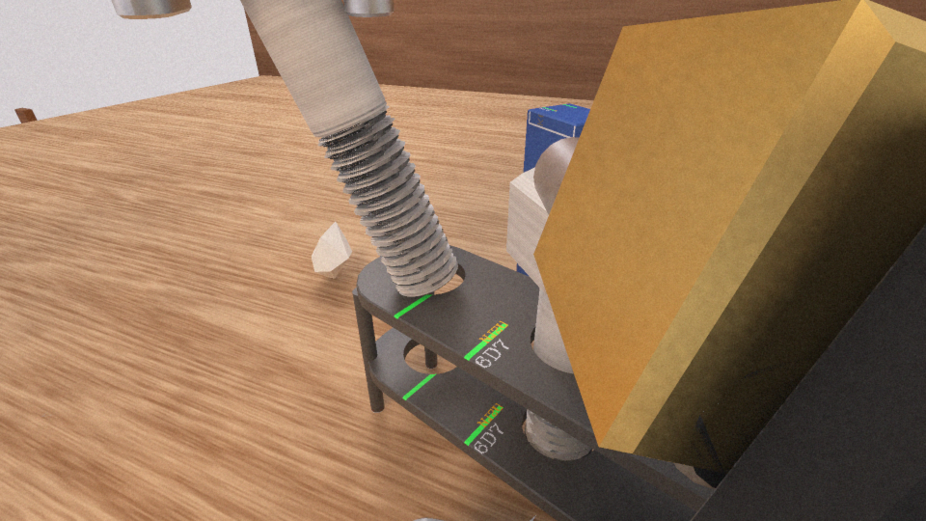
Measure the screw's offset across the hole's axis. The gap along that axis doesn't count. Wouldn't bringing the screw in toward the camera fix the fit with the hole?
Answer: No

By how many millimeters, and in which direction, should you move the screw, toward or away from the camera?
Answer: 6.4 mm away from the camera

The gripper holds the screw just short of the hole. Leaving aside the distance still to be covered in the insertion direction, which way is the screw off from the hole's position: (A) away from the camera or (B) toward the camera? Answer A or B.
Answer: B

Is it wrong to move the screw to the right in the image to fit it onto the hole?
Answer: No

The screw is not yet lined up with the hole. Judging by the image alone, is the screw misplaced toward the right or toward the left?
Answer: Toward the left

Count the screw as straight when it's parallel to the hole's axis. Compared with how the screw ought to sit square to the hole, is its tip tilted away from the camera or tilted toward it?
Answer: Toward it

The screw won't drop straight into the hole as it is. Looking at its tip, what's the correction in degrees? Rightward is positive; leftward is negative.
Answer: -20.3°
